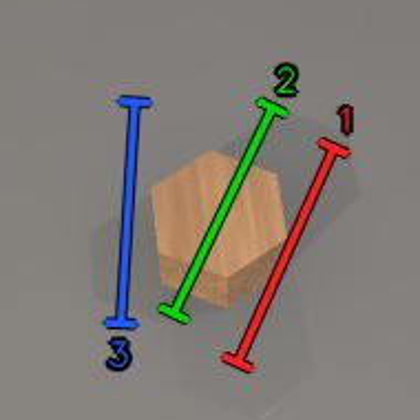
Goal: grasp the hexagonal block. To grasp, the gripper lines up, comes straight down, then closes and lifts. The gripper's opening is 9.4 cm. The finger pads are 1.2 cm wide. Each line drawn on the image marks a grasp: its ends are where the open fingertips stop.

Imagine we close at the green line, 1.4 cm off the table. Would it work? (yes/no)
yes
